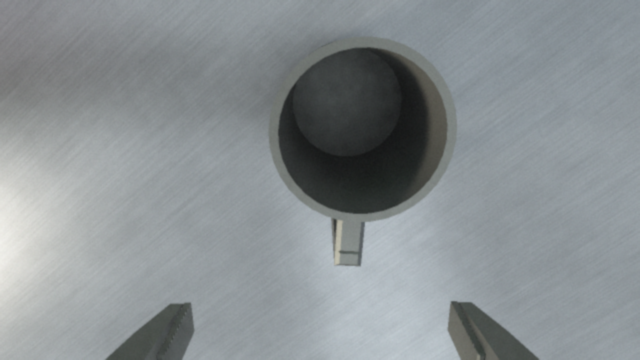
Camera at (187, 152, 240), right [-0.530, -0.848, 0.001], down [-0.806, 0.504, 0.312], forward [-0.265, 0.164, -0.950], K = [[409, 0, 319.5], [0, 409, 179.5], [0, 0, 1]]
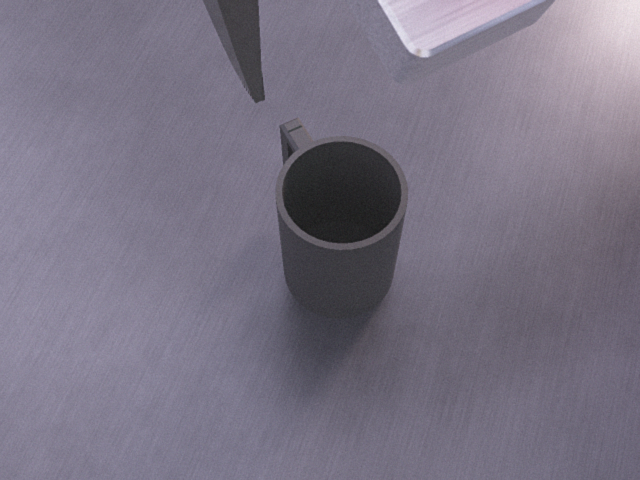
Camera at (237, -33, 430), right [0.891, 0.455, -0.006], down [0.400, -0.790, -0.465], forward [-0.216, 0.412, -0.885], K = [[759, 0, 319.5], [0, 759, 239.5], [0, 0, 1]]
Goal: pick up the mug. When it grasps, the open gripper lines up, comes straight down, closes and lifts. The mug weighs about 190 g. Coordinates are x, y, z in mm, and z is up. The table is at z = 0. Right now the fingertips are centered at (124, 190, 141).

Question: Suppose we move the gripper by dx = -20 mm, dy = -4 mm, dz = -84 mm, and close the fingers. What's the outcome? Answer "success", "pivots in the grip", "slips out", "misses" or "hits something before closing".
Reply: success

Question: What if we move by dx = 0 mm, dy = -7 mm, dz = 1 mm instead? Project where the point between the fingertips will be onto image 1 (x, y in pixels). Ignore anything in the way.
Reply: (341, 307)

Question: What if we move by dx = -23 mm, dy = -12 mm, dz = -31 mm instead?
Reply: (382, 294)

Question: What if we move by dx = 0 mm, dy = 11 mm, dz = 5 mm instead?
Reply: (286, 345)

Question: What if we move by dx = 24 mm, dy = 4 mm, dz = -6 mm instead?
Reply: (264, 248)

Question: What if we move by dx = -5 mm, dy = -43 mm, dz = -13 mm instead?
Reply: (449, 236)

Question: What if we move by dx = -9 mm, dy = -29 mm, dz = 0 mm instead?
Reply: (424, 293)
